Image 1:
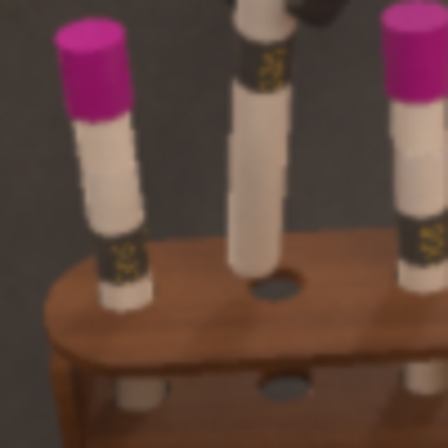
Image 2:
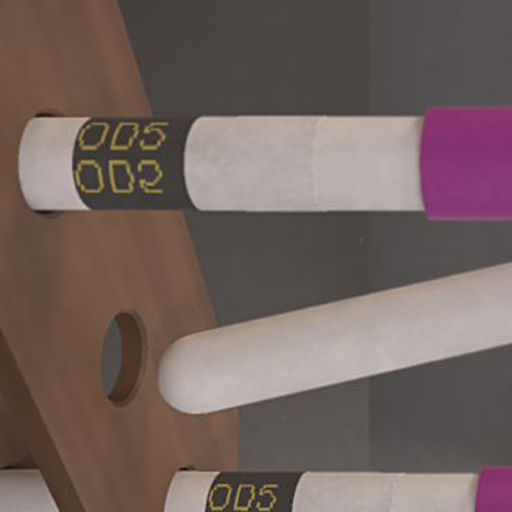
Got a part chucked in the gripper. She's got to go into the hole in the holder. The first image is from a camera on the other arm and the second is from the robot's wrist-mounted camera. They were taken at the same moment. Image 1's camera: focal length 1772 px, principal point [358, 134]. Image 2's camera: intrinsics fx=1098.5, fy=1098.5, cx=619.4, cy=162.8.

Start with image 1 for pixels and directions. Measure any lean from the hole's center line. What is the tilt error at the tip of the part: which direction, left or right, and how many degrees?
Left, 6°
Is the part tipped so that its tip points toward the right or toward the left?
Its tip points toward the left.
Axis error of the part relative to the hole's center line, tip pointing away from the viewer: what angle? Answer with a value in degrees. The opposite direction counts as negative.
12
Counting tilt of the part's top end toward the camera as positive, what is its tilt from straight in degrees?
12°
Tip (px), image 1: [252, 270]
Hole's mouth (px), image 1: [275, 282]
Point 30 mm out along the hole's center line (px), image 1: [261, 127]
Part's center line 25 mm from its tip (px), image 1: [258, 160]
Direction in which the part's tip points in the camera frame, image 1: [-0.08, 0.73, 0.68]
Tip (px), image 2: [160, 382]
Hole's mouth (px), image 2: [125, 357]
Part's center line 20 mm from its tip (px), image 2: [346, 340]
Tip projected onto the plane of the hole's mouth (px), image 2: [134, 382]
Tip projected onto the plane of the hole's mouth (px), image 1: [253, 284]
